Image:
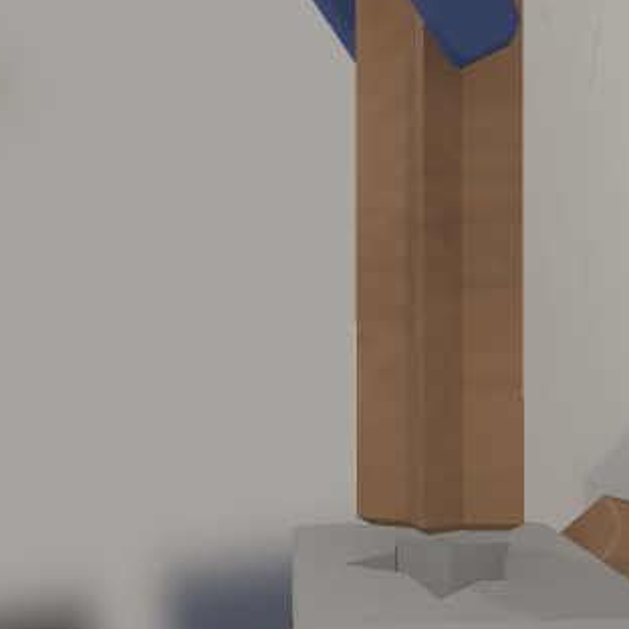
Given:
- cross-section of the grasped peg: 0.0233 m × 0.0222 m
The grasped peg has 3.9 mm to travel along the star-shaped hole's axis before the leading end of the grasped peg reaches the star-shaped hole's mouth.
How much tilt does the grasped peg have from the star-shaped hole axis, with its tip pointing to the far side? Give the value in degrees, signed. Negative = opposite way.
-7

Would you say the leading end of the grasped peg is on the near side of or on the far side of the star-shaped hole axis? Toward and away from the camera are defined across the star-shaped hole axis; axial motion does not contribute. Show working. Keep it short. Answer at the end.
Tip at [441, 525], star-shaped hole at [447, 561]
Gap along the axis ≈ 3.9 mm
Pushed straight in, it lands at [440, 551]
Its miss has a component of 10.3 px to the far side
Scale that way ≈ 2.15 px/mm
Offset = 10.3 / 2.15 = 4.8 mm
=> Far side

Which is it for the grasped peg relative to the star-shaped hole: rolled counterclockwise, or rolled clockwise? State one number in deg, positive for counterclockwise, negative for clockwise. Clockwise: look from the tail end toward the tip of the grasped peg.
-6

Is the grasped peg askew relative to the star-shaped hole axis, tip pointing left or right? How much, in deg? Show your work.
Tip at [441, 525]
50 mm back along its center line: [440, 180]
If it were straight, that would be at [448, 166]
The difference has a component of 8.4 px left
At about 7.3 px/mm, that's 8.4 / 7.3 = 1.2 mm
Its tail end leans asin(1.2 / 50) = 1° that way, so its tip points right
=> Right, 1°

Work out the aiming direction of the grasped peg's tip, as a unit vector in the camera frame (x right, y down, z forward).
[0.00, 1.00, 0.01]

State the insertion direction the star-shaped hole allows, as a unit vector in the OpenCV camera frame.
[0.01, 0.99, 0.13]

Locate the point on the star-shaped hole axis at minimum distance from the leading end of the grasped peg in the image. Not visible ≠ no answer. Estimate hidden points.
[448, 534]
